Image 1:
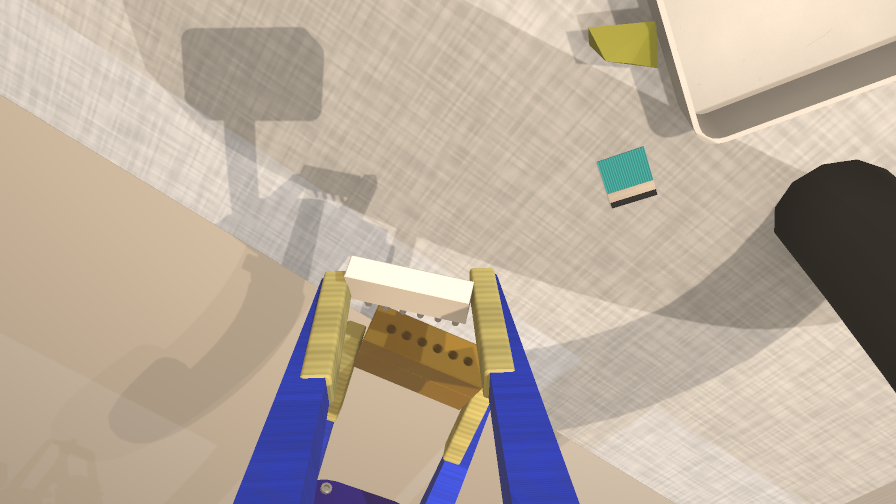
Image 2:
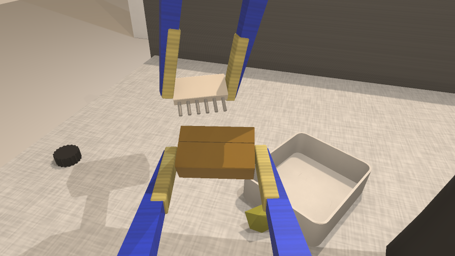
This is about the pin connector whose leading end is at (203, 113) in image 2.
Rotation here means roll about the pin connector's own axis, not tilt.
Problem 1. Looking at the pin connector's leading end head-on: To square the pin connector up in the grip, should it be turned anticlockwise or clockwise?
clockwise
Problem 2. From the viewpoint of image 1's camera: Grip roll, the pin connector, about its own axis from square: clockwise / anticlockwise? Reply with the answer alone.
clockwise
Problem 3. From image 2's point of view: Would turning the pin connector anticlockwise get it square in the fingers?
no
